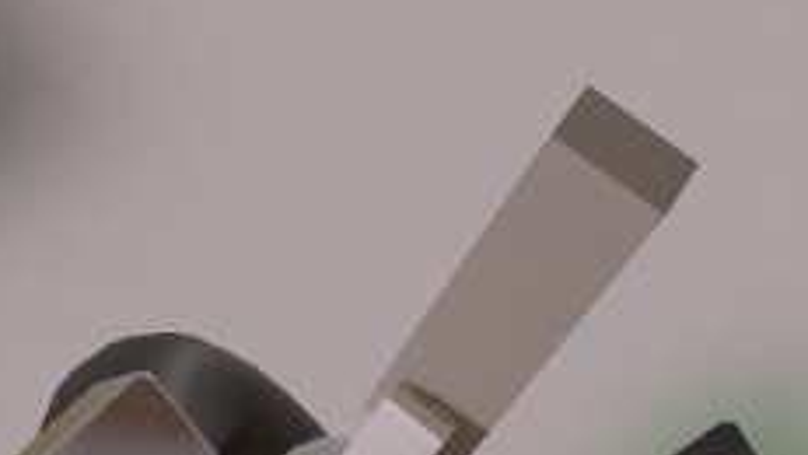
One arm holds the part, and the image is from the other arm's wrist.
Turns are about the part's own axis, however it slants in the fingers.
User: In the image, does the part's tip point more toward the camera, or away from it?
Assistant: Toward

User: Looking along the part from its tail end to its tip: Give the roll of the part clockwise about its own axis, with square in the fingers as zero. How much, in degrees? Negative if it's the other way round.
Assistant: 5

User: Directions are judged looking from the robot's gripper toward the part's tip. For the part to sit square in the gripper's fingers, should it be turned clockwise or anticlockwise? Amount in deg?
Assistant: 5° anticlockwise

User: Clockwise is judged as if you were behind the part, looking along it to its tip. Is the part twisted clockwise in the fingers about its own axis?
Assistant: Yes
